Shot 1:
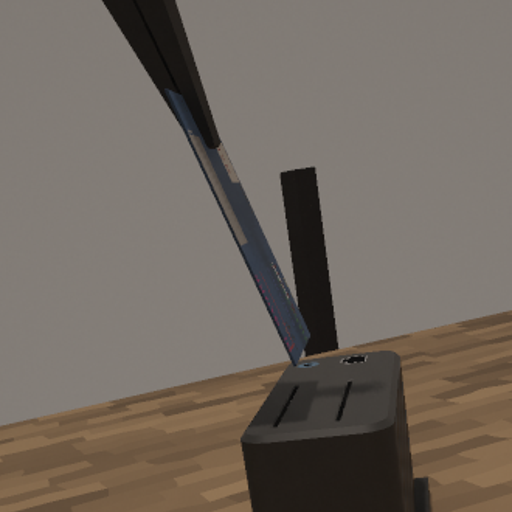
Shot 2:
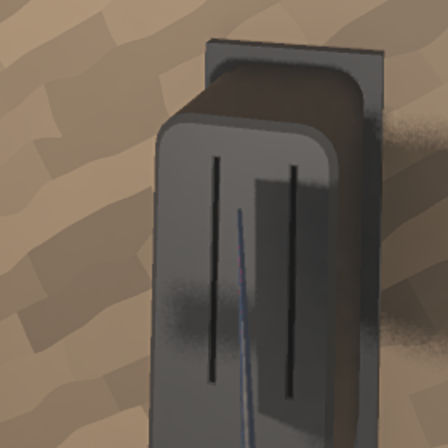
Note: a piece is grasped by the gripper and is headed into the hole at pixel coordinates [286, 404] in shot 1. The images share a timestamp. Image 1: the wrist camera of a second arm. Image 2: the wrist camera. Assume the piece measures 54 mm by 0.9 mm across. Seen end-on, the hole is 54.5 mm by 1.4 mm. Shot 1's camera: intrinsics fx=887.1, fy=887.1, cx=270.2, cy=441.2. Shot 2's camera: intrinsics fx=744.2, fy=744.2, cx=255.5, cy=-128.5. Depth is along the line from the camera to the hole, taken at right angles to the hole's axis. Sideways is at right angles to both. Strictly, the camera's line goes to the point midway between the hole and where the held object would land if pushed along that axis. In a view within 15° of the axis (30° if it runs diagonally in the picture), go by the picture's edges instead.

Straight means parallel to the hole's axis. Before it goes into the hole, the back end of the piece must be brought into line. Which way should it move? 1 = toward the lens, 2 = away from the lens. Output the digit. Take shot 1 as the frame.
1
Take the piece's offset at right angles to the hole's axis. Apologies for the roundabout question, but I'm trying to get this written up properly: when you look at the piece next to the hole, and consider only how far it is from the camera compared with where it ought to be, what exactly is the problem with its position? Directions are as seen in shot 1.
It's too far from the camera
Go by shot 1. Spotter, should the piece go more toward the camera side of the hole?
Yes
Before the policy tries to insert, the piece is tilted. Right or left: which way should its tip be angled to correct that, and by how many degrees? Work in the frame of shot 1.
Left, 17 degrees
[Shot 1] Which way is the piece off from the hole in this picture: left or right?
right
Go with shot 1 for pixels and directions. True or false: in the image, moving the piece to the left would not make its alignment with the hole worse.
True
